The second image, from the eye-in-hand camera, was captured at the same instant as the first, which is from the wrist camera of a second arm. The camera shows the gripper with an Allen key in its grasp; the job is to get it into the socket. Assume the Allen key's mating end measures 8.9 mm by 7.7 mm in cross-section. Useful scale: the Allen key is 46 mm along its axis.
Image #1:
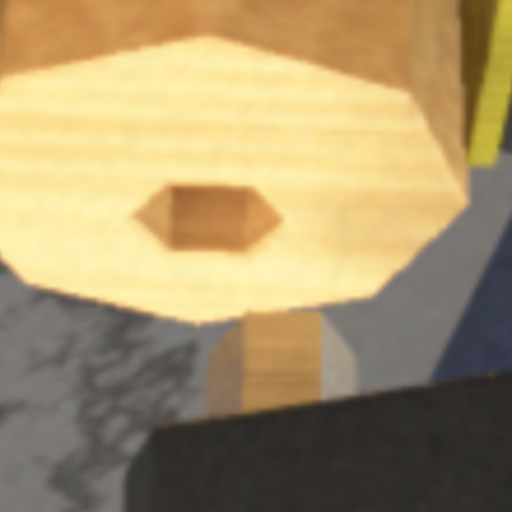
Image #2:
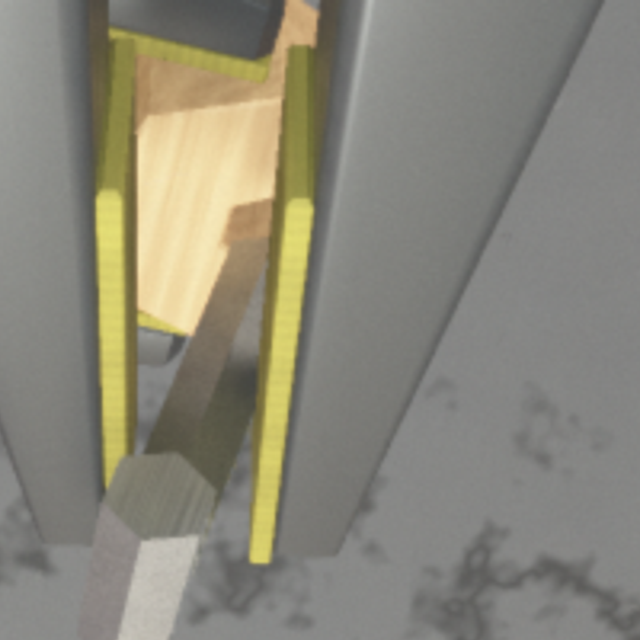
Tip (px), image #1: (282, 349)
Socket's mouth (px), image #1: (208, 223)
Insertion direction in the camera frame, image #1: [0.03, -0.89, 0.45]
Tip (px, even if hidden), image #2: (267, 267)
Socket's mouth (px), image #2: (268, 235)
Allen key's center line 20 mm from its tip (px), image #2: (207, 416)
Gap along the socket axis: 10 mm
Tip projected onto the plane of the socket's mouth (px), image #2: (267, 196)
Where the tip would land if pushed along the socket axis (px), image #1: (285, 215)
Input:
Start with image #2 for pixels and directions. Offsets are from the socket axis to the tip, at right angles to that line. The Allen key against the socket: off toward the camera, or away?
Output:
toward the camera
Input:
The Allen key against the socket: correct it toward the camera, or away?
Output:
away
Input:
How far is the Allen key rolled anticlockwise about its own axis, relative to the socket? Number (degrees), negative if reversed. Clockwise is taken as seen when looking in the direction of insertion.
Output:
3
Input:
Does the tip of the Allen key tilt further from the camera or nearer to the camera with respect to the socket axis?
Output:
Further
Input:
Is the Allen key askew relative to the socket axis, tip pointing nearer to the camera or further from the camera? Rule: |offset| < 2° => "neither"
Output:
Further
